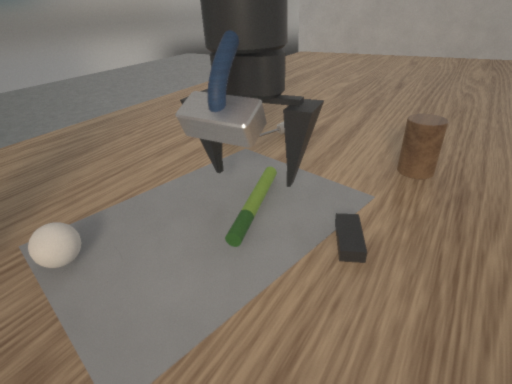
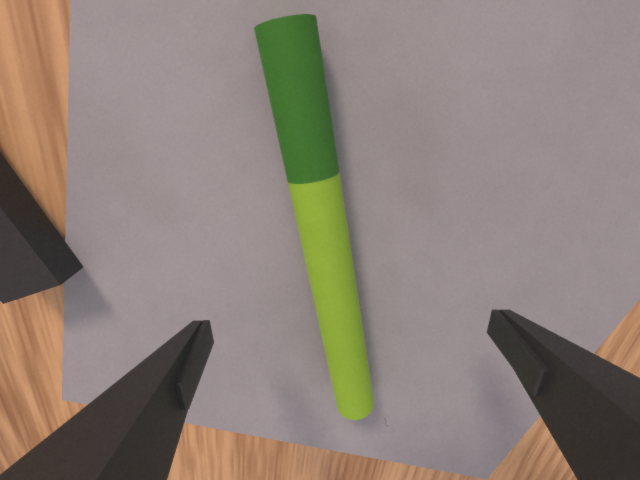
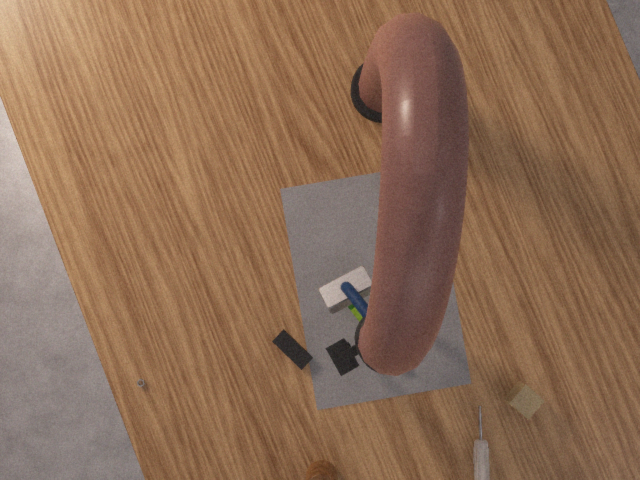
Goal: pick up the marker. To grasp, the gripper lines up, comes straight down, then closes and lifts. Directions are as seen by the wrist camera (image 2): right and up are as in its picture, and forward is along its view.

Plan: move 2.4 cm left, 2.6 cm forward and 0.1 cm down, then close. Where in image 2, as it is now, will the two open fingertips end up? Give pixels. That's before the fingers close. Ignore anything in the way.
(169, 314) and (388, 306)

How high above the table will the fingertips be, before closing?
0.7 cm

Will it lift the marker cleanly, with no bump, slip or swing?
Yes

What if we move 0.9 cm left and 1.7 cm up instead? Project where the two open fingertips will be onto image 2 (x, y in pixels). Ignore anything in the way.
(180, 270) and (456, 261)

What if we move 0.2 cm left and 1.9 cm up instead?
(204, 265) and (480, 256)

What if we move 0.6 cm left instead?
(193, 330) and (468, 320)

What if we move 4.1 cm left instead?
(72, 330) and (349, 320)

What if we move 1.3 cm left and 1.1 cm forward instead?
(182, 321) and (431, 312)

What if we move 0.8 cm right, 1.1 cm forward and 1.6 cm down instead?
(248, 369) and (495, 360)

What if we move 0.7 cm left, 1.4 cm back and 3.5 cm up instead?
(164, 204) and (487, 195)
